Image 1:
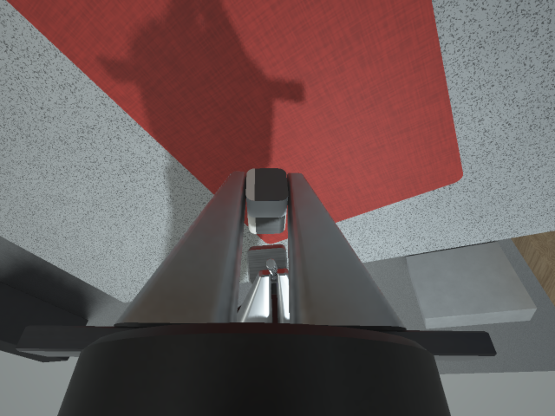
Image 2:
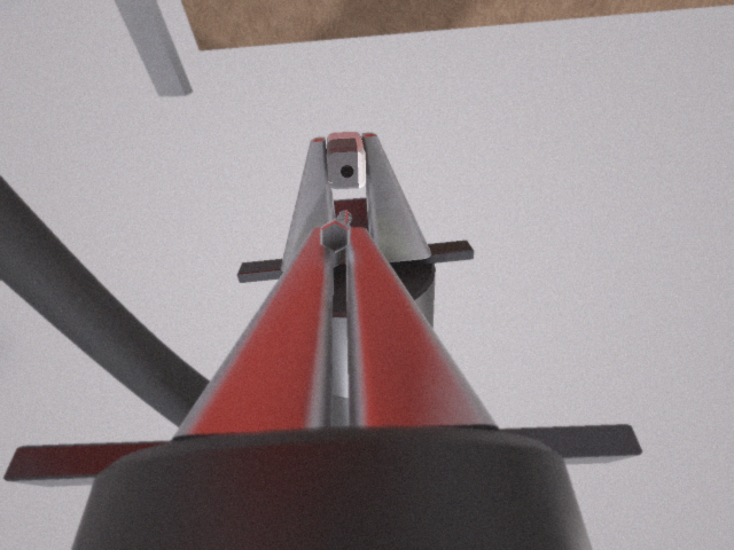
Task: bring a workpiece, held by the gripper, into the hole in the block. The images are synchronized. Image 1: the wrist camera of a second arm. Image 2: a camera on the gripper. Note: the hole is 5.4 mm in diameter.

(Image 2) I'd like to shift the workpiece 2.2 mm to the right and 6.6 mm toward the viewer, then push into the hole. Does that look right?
No. Tilt the workpiece's rear end 5° to the right and 19° away from the viewer, pivoting on its tip. Then make that move, and slide it straight in.
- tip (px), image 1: (270, 263)
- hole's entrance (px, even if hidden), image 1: (266, 220)
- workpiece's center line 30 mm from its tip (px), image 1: (274, 272)
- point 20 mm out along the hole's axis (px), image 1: (266, 245)
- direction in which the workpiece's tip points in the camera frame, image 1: [-0.05, -0.34, -0.94]
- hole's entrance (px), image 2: (347, 171)
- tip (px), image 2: (345, 217)
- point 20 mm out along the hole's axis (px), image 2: (349, 192)
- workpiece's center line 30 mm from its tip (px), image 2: (336, 234)
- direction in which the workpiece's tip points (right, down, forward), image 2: [0.03, -0.34, 0.94]
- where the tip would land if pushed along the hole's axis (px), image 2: (343, 187)
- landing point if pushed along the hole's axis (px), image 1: (271, 233)
